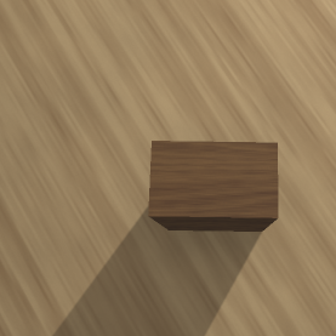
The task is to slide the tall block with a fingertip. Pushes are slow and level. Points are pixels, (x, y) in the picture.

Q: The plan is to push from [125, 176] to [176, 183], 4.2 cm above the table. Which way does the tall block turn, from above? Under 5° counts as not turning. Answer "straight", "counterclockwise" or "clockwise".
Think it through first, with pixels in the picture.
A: In the picture, it goes mostly right.
The center of mass is at [215, 193]. Projected to the push's height, it's at [214, 188].
The push's line passes through the center of mass.
Pushing right, through the center of mass, slides it with almost no turn.
Answer: straight
